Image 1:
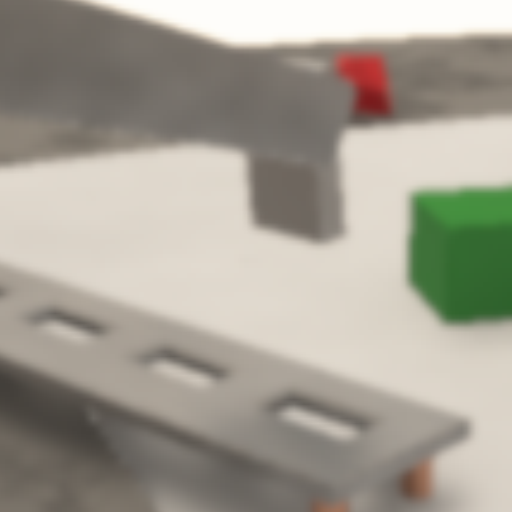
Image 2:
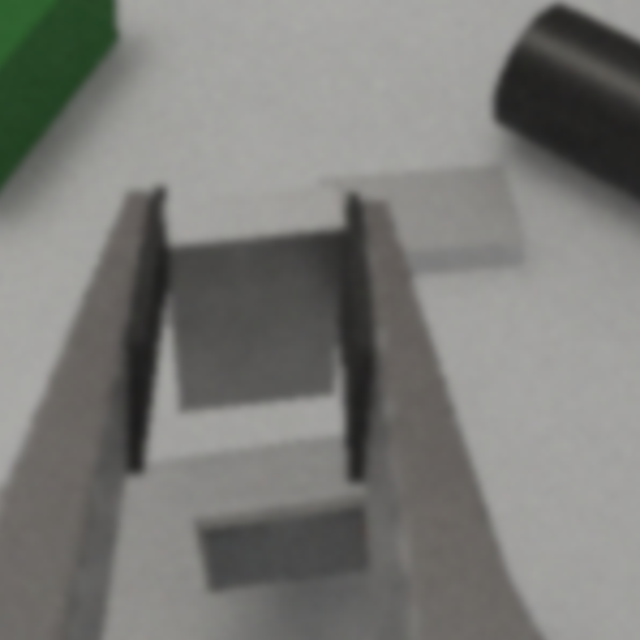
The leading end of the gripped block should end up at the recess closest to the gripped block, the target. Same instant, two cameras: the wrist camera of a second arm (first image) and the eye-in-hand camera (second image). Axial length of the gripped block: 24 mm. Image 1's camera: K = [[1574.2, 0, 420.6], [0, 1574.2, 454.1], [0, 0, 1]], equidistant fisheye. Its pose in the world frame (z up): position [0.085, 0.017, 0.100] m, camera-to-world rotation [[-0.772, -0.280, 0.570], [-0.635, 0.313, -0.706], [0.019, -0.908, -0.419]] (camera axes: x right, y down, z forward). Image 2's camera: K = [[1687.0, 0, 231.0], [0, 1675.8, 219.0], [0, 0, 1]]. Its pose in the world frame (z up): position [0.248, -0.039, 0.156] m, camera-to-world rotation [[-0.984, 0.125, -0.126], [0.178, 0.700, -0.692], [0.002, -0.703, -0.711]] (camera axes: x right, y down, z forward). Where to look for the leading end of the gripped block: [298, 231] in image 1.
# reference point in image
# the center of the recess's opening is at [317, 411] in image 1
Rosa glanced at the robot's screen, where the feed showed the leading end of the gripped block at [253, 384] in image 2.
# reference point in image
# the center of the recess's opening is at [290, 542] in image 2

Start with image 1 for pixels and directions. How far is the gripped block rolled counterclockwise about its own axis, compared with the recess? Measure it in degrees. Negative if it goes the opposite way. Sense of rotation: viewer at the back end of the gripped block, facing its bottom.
-3

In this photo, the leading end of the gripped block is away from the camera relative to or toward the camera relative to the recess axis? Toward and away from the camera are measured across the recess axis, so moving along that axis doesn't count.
Away

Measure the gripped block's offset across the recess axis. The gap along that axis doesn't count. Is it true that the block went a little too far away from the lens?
Yes

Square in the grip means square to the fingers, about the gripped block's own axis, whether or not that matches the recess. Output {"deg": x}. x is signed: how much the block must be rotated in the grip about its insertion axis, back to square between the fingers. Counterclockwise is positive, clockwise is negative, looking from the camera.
{"deg": -10}

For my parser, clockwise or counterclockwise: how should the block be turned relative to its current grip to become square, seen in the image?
clockwise

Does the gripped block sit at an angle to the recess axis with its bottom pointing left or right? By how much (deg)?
4 degrees right

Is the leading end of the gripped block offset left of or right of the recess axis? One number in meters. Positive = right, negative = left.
-0.0024

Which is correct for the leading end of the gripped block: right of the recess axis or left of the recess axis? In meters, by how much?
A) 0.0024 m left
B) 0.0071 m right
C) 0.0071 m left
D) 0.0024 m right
A
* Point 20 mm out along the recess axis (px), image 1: [316, 277]
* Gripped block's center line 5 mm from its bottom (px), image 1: [295, 197]
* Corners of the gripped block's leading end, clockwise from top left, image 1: [251, 227], [275, 217], [346, 236], [322, 245]
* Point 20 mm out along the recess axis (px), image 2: [296, 421]
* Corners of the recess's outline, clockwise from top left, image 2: [202, 524], [363, 500], [380, 560], [214, 586]
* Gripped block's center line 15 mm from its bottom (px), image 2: [253, 283]
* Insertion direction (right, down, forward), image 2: [0.00, 0.70, 0.71]
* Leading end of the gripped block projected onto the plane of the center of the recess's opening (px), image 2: [251, 543]
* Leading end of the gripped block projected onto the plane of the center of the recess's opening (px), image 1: [300, 403]
